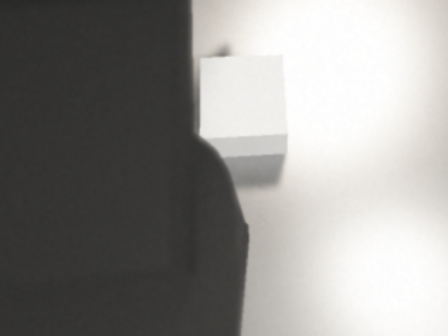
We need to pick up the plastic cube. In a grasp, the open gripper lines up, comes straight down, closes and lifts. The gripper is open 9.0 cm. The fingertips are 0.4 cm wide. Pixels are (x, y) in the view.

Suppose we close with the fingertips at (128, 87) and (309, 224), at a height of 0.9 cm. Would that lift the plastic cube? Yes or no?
No
